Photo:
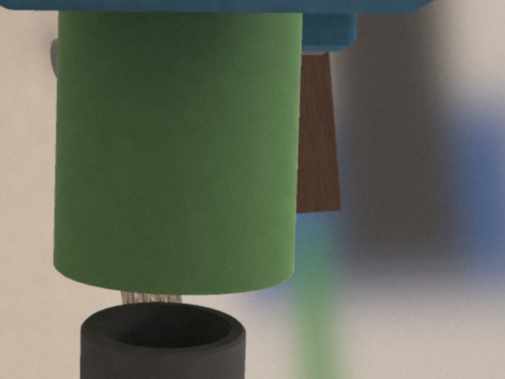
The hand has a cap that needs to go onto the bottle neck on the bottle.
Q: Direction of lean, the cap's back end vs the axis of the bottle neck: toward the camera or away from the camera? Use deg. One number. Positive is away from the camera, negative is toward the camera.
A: 2
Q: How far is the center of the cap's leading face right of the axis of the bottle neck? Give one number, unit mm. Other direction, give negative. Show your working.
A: Leading end at [173, 267], bottle neck at [163, 324]
Gap along the axis ≈ 3.6 mm
Pushed straight on, it lands at [171, 317]
Its miss has a component of 8.2 px right
Scale that way ≈ 14.3 px/mm
Offset = 8.2 / 14.3 = 0.6 mm
=> 0.6
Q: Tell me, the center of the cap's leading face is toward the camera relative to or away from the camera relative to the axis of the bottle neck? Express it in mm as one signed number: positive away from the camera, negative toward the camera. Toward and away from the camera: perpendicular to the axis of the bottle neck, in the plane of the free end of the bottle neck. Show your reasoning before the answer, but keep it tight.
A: Leading end at [173, 267], bottle neck at [163, 324]
Gap along the axis ≈ 3.6 mm
Pushed straight on, it lands at [171, 317]
Its miss has a component of 6.8 px away from the camera
Scale that way ≈ 4.49 px/mm
Offset = 6.8 / 4.49 = 1.5 mm
=> 1.5
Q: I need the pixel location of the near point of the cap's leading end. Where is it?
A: [173, 296]
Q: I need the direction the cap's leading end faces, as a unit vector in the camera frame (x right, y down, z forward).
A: [-0.03, 1.00, 0.04]
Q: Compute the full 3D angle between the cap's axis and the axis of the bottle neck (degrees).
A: 2 deg
